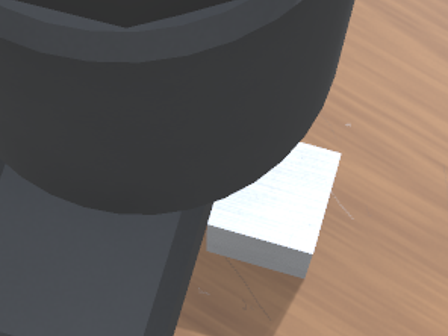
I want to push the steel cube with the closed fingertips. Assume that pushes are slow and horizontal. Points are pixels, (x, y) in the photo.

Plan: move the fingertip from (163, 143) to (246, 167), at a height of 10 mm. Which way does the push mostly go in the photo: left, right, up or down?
right

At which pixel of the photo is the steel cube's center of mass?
(271, 203)

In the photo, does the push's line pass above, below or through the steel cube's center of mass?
Above it

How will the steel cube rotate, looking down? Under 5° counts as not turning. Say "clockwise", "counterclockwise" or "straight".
clockwise
